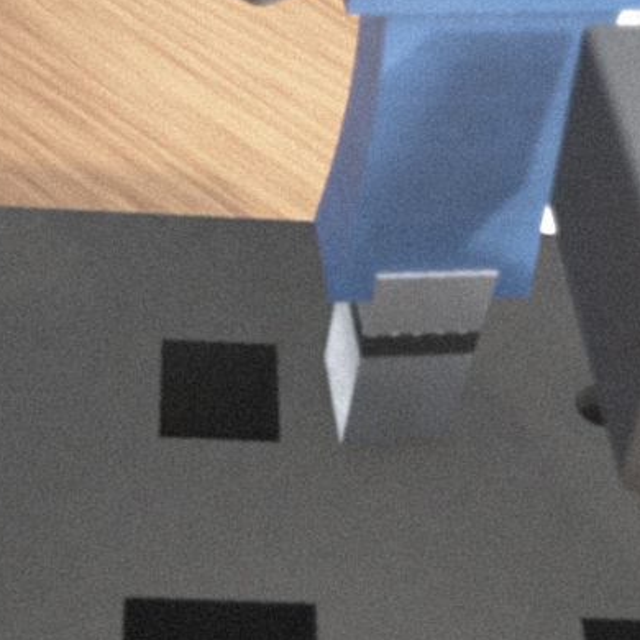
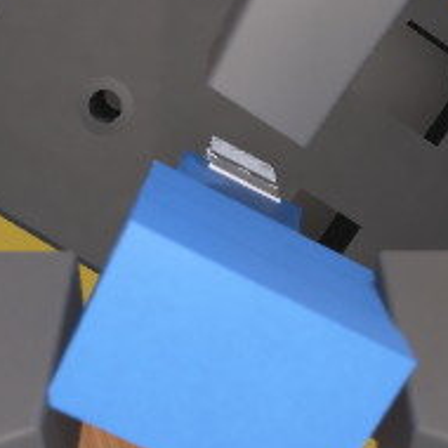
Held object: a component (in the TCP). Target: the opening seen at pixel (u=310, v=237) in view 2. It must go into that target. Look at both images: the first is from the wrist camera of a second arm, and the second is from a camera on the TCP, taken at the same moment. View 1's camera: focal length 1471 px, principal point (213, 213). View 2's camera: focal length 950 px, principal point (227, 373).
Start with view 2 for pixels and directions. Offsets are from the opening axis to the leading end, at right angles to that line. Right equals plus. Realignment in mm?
11.8 mm
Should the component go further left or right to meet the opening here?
right
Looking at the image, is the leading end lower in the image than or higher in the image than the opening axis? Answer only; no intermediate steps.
higher
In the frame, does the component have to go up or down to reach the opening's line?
It has to go down in the frame.
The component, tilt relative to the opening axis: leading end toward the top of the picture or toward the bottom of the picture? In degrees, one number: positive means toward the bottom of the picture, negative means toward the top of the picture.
-1
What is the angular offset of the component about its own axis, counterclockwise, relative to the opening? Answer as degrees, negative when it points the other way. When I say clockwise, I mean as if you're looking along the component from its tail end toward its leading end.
+5
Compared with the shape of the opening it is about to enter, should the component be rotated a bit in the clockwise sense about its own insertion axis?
Yes
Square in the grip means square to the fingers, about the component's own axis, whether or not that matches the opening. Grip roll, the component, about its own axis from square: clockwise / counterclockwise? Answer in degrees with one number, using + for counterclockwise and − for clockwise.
-27
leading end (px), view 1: (384, 400)
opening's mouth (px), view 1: (219, 389)
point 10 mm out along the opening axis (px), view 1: (228, 319)
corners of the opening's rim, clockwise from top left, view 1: (161, 338), (277, 344), (280, 442), (158, 437)
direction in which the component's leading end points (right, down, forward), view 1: [-0.06, 0.68, 0.73]
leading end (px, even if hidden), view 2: (227, 180)
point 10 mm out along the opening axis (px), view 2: (316, 254)
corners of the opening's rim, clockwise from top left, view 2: (300, 187), (361, 226), (320, 286), (260, 248)
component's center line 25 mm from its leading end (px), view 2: (227, 222)
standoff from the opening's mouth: 0.3 mm
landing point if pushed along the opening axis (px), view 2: (227, 179)
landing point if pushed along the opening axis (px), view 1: (383, 401)
